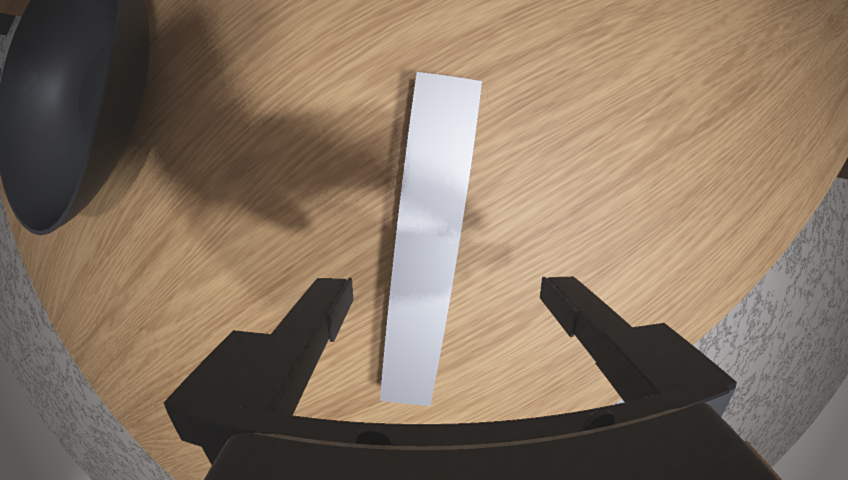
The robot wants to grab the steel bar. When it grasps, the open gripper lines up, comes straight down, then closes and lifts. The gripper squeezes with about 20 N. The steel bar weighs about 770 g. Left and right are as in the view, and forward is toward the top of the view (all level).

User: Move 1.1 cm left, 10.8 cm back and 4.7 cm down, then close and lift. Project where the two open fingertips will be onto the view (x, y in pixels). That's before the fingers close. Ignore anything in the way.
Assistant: (364, 409) and (478, 408)

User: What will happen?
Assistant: The fingers miss it, and close on air.
